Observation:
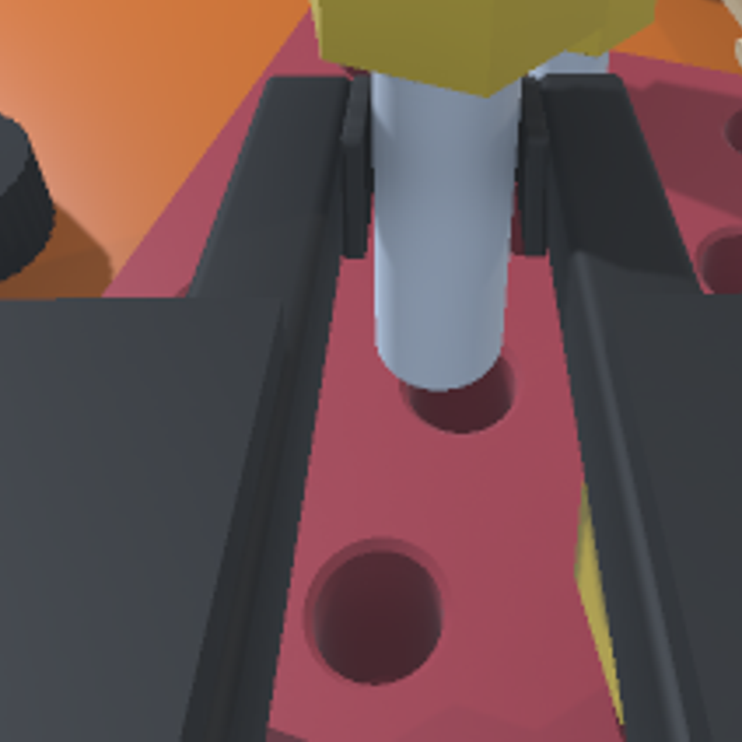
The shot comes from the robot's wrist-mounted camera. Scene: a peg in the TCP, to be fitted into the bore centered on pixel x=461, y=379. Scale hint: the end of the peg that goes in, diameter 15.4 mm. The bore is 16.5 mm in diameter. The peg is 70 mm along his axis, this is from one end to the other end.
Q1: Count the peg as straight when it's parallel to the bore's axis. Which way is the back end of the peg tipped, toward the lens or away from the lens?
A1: Toward the lens
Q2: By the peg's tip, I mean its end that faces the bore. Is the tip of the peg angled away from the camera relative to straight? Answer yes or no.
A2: yes
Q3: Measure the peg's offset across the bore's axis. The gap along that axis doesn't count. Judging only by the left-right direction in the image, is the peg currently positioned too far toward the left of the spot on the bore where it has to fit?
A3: Yes
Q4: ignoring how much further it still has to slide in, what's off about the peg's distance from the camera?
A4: it's too close
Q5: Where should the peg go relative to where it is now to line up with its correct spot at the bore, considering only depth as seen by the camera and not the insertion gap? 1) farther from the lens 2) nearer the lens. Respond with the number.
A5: 1
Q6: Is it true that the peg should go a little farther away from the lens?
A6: Yes
